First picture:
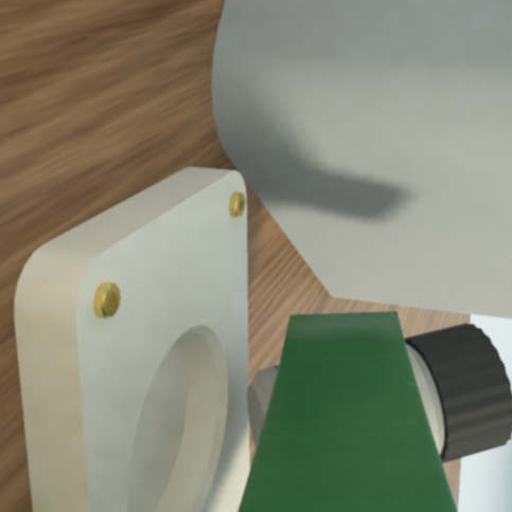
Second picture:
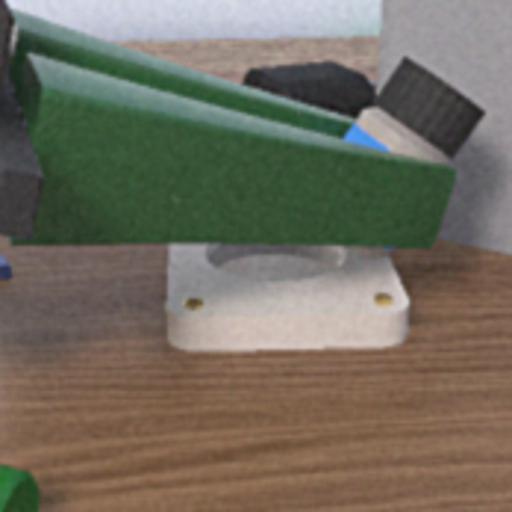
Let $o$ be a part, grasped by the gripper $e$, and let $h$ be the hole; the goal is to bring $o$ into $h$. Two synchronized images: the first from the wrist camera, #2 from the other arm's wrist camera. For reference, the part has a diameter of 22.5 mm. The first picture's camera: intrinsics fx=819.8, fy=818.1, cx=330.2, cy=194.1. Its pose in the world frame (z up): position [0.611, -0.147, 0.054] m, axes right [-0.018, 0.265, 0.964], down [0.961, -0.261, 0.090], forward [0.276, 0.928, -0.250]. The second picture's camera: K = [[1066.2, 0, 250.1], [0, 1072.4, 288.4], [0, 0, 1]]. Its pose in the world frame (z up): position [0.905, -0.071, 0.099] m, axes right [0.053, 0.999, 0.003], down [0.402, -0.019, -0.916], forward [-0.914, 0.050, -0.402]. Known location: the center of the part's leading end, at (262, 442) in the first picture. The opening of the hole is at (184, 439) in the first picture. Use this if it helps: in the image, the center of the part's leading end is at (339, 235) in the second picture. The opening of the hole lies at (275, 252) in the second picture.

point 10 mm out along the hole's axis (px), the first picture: (249, 451)
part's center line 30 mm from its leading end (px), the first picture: (432, 397)
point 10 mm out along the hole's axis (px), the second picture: (276, 211)
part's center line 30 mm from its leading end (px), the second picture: (418, 121)
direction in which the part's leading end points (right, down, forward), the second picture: [-0.56, 0.80, 0.21]
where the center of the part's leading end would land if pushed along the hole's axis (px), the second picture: (338, 264)
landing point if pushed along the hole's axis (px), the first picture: (221, 435)

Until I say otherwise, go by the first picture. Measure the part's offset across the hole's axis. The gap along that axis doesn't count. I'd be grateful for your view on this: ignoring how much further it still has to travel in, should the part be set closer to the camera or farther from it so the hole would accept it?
closer

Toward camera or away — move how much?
15.5 mm toward the camera.

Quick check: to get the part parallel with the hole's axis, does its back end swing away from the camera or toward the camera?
toward

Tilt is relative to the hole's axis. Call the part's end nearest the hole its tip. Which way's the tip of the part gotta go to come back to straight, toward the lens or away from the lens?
Away

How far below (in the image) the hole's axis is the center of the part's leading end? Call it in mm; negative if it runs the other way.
-1.5

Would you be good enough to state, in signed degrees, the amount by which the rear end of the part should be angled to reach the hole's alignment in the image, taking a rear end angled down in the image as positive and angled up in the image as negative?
+24°

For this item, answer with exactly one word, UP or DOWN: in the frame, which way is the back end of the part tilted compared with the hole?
UP
